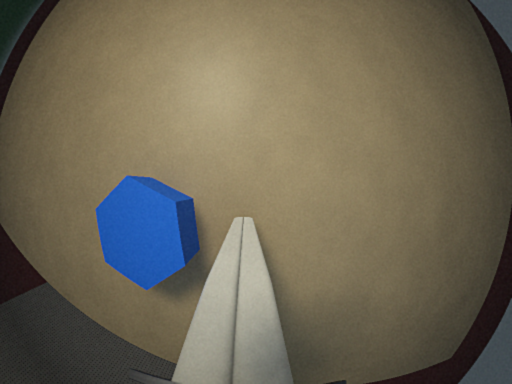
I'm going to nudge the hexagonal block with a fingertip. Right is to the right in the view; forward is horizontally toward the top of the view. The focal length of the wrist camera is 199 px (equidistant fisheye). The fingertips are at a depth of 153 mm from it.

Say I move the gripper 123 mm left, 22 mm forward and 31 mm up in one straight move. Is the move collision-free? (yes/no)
no
